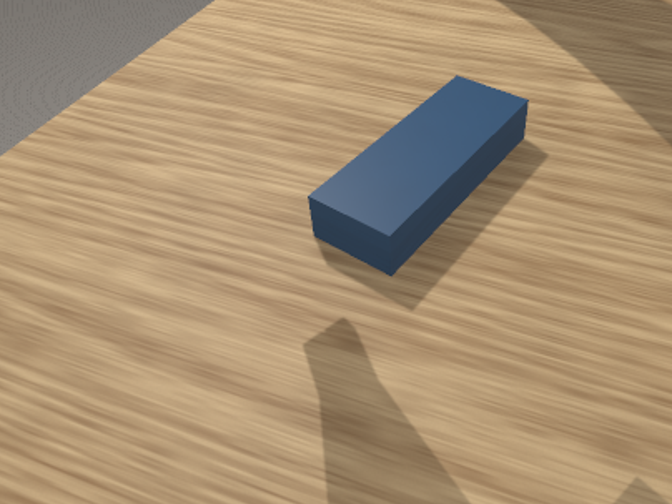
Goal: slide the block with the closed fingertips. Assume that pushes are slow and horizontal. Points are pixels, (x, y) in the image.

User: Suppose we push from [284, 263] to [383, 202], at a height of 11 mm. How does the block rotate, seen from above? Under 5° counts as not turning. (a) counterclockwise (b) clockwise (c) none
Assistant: c
